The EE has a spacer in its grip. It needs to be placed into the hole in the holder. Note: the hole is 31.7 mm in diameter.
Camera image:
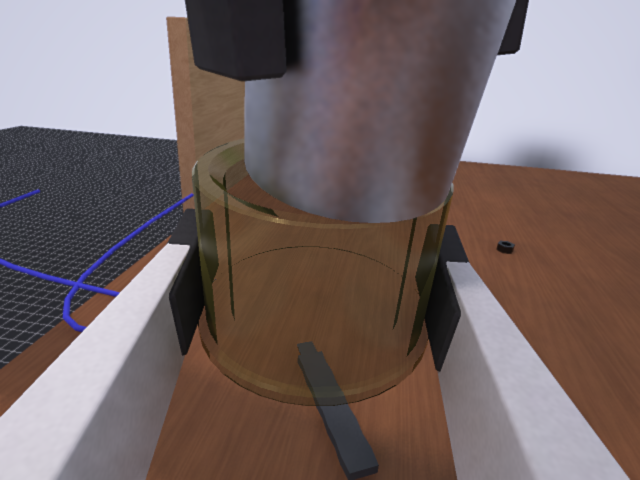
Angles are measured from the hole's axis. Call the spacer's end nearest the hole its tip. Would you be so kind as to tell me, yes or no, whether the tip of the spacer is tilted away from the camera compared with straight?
Yes
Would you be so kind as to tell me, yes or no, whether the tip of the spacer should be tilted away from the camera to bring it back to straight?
No
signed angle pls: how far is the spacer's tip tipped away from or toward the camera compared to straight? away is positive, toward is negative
+7.5°
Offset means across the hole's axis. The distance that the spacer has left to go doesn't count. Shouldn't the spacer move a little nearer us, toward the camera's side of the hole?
No
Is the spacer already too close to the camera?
Yes
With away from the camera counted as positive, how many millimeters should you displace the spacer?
5 mm
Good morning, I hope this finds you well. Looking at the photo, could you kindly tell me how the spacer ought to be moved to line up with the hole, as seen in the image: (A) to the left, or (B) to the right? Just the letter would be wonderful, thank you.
A
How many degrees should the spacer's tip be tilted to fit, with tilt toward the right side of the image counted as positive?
3.9°
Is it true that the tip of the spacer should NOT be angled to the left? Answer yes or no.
yes
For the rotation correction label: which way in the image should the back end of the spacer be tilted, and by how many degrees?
Left, 3.9°
